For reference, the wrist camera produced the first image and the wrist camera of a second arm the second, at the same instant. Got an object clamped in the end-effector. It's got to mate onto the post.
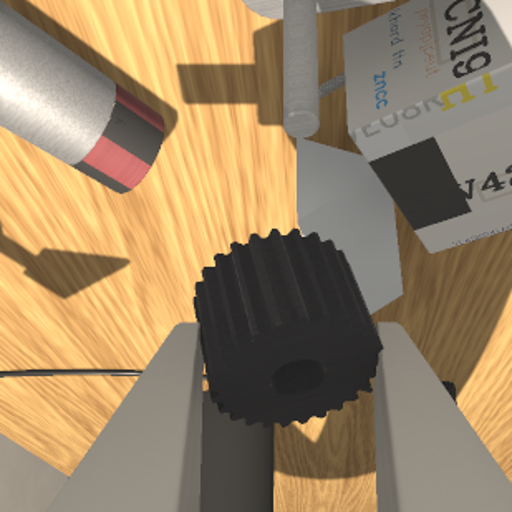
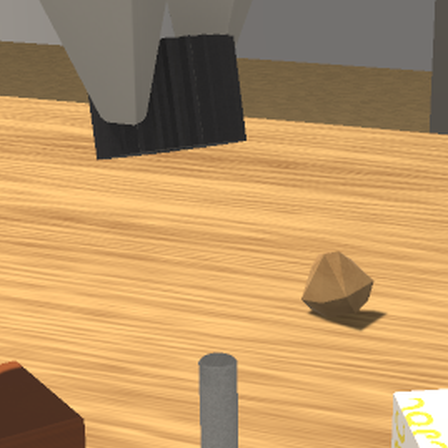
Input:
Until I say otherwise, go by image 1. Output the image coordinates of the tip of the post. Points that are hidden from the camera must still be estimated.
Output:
(301, 126)
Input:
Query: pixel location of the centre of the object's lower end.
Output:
(273, 292)
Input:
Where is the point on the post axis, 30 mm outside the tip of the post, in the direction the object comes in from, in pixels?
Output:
(302, 254)
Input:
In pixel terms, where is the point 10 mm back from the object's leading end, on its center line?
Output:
(286, 338)
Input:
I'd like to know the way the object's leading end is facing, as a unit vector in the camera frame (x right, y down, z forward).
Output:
[-0.22, -0.78, 0.58]
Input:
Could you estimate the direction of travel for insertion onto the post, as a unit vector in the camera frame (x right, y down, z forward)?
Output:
[0.00, -0.92, 0.40]
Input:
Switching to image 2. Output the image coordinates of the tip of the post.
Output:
(217, 359)
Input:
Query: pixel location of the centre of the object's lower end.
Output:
(171, 150)
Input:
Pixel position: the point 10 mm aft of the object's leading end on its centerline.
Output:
(164, 91)
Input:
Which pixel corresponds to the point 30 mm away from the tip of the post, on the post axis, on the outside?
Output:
(214, 205)
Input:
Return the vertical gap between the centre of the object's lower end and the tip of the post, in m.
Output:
0.0409 m
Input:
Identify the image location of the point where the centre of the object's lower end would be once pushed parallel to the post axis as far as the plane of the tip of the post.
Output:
(179, 365)
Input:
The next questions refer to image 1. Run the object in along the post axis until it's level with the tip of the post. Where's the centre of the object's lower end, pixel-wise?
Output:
(275, 104)
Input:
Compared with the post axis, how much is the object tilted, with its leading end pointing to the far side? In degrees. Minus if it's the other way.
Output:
13
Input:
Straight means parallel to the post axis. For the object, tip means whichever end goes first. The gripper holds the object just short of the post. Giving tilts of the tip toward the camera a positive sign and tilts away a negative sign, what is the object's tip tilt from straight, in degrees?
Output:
-13°
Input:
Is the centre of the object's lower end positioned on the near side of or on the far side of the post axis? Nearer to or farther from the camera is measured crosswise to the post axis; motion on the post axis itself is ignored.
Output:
Near side
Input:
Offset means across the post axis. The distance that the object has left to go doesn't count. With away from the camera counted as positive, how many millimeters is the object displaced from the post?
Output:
-5.5 mm
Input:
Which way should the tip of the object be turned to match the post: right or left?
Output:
Right
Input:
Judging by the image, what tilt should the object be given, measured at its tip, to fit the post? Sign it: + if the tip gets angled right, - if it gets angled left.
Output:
13°
